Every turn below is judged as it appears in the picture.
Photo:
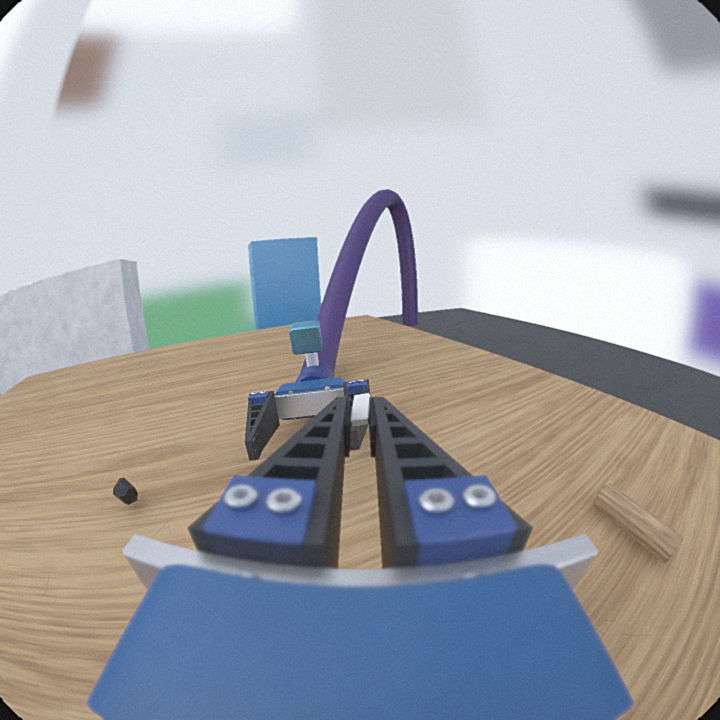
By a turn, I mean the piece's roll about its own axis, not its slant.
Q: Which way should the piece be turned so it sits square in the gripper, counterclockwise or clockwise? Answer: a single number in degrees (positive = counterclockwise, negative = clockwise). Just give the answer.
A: -11

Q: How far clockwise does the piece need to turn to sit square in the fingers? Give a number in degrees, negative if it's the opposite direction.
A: 11
